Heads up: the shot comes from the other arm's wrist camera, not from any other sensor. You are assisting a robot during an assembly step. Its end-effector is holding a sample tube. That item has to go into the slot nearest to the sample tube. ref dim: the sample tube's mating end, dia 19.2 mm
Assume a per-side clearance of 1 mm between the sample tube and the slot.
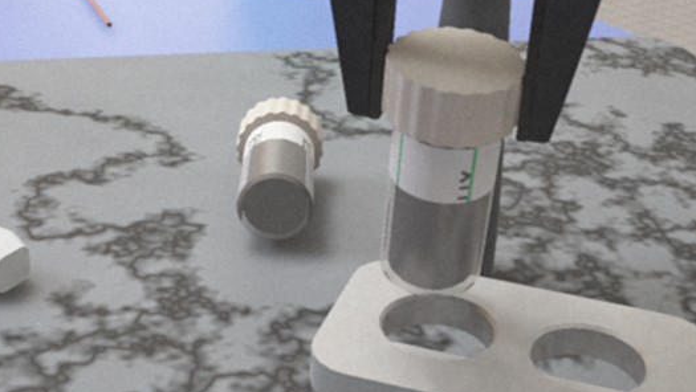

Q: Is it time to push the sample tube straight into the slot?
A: Not yet. Tilt the sample tube's rear end 9 degrees further from the camera, pivoting on its tip. Move the sample tube 3 mm to the right and 7 mm nearer to the camera. Then slide it straight in.
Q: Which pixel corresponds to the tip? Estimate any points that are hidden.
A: (429, 268)
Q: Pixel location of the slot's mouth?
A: (438, 324)
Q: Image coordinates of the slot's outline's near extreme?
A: (435, 356)
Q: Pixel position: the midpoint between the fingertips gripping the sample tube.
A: (450, 122)
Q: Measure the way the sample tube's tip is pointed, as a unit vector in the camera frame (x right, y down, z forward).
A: [-0.09, 0.84, 0.54]
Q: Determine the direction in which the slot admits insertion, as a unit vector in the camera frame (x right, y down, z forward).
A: [-0.08, 0.91, 0.41]
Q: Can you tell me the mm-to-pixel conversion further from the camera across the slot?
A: 2.9
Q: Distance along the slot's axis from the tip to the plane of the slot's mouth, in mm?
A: 8 mm
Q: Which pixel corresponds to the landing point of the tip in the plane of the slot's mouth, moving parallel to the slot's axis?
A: (426, 304)
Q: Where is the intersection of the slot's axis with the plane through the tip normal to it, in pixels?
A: (442, 288)
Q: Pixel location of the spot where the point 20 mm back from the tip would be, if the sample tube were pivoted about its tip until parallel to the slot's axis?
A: (439, 174)
